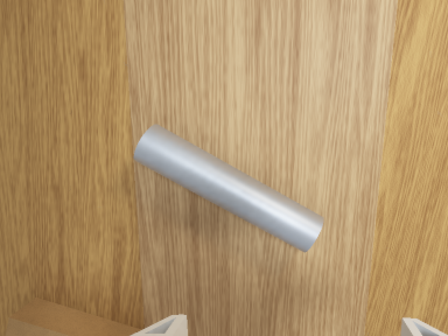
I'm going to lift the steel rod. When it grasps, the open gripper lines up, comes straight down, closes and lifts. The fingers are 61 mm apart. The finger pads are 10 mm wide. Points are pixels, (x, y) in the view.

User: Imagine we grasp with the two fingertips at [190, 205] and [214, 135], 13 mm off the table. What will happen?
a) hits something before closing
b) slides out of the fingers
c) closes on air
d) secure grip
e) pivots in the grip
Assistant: e
